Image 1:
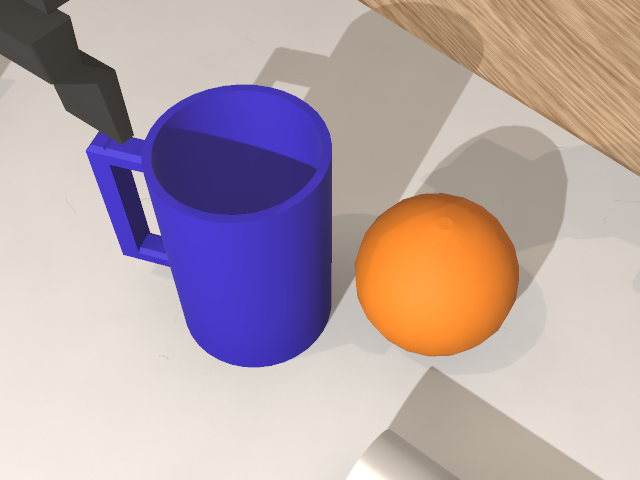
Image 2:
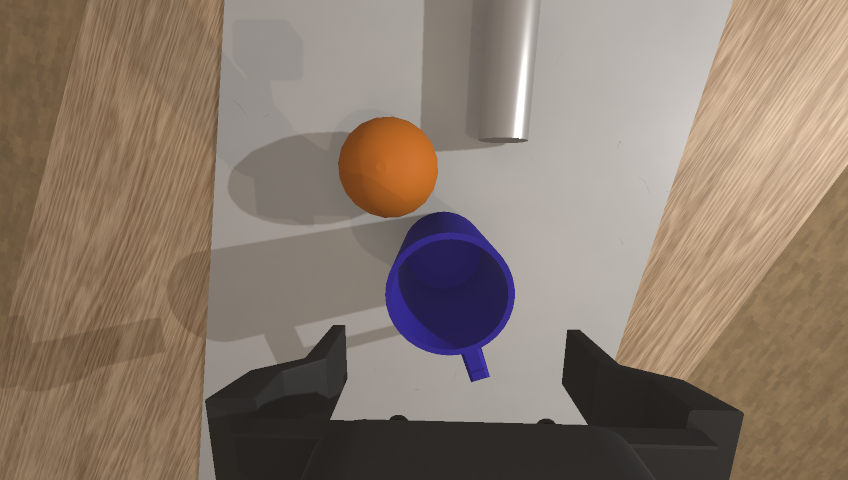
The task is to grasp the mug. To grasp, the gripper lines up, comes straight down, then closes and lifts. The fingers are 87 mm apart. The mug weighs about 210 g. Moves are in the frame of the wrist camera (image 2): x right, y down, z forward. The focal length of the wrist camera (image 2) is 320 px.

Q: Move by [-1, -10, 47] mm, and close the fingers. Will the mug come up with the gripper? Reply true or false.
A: true

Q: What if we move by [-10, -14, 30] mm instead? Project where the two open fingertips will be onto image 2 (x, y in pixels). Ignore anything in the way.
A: [340, 302] and [516, 305]

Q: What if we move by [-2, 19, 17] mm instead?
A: [351, 382] and [543, 386]

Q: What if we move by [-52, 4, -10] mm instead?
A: [199, 373] and [433, 378]

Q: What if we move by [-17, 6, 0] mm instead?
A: [305, 367] and [522, 372]

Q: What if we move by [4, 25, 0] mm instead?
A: [355, 414] and [573, 420]

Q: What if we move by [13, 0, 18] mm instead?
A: [385, 338] and [576, 342]

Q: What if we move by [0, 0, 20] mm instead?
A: [356, 337] and [545, 341]

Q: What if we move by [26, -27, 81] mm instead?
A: [415, 267] and [549, 269]
